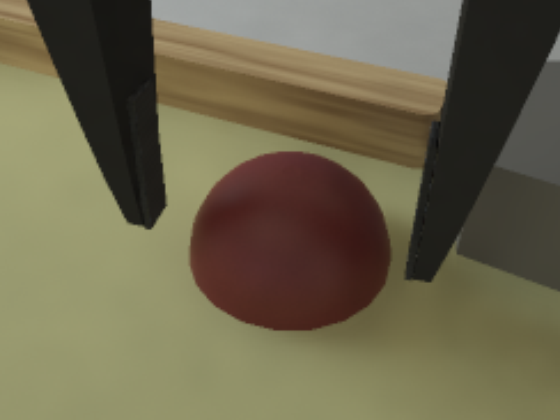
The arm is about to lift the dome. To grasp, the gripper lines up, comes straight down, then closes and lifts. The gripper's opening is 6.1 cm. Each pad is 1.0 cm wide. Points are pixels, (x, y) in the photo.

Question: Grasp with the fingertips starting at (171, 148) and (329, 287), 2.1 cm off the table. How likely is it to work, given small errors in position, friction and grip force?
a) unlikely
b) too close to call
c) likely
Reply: a
